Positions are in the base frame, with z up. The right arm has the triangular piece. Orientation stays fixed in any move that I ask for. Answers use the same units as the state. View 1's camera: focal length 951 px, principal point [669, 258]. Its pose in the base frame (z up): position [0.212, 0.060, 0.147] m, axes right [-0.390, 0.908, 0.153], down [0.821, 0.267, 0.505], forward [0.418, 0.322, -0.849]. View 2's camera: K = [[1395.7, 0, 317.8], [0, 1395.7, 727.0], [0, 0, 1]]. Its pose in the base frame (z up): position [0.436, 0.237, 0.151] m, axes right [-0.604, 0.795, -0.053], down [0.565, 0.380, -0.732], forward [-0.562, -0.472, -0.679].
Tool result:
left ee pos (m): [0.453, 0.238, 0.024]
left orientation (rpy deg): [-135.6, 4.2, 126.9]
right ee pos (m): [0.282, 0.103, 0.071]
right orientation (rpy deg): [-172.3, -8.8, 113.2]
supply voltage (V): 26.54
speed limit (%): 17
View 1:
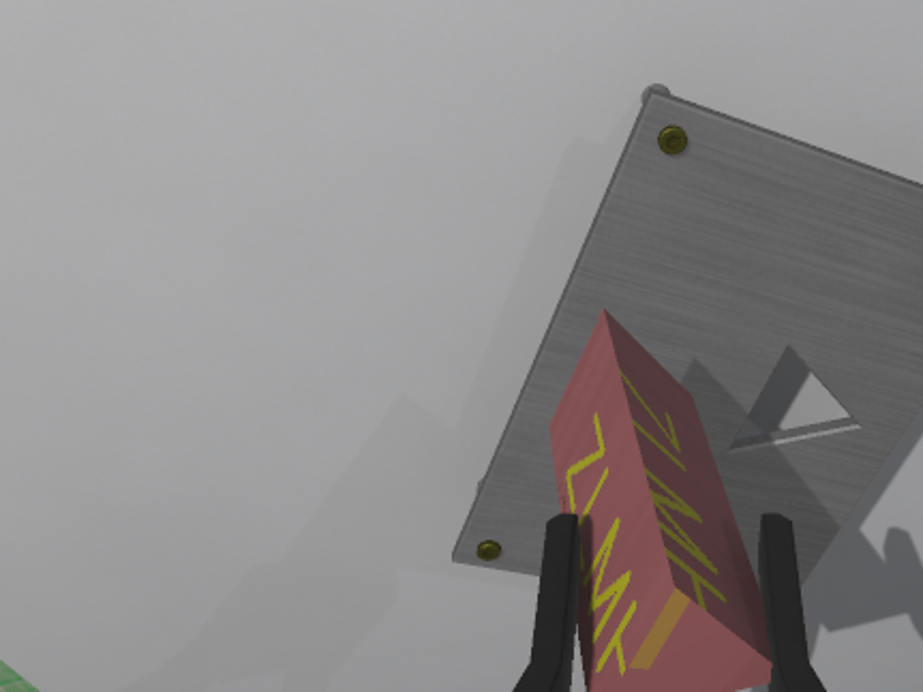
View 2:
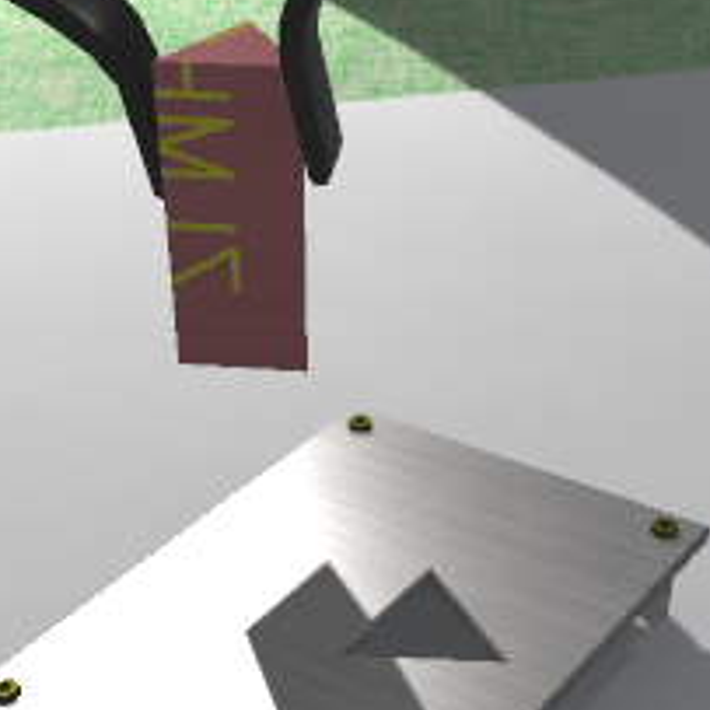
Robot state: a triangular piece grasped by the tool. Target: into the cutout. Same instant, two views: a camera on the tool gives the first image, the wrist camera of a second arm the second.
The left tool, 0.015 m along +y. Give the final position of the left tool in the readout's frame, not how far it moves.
[0.453, 0.253, 0.024]
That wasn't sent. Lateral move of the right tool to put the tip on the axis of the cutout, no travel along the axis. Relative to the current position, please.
[0.016, 0.044, 0.000]
